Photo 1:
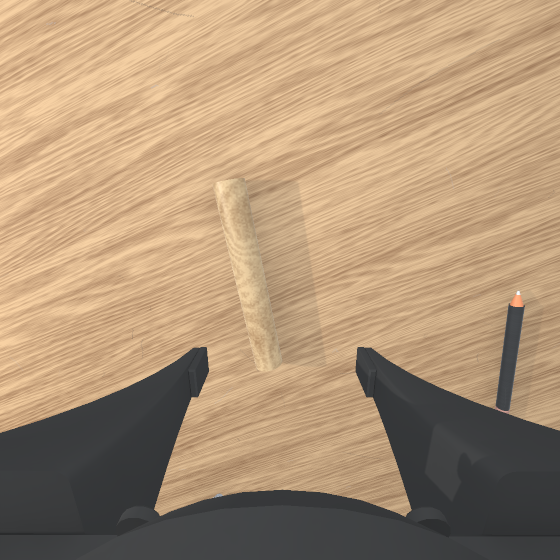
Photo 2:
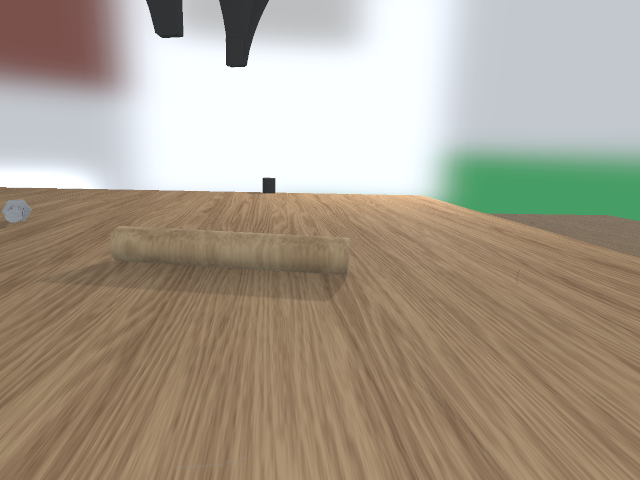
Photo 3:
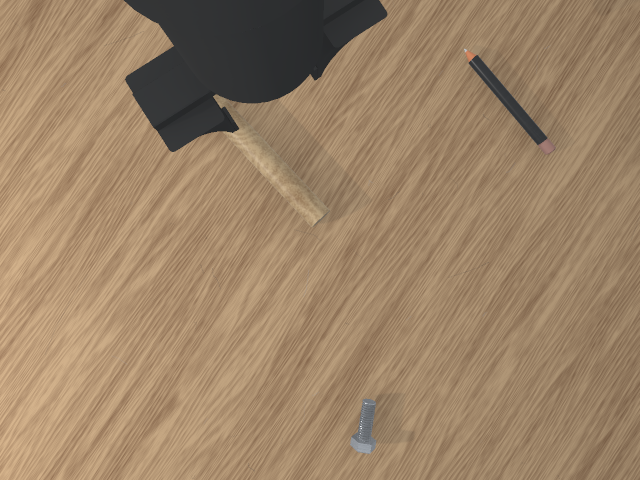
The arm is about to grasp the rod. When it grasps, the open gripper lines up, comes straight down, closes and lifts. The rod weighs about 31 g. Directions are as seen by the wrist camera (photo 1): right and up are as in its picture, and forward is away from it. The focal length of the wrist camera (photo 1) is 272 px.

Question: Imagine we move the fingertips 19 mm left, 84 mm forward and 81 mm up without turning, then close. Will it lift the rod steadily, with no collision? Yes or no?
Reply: Yes

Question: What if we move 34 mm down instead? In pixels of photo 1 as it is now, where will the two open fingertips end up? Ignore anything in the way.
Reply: [208, 452] and [355, 452]

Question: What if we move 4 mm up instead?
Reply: [208, 349] and [355, 348]

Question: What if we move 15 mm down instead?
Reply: [208, 400] and [355, 400]

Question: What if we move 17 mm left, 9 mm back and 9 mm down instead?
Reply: [149, 394] and [311, 394]

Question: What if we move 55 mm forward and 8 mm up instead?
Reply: [233, 316] and [328, 316]

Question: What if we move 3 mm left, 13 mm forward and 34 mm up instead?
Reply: [208, 267] and [338, 266]

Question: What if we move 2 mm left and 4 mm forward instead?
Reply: [206, 355] and [348, 355]
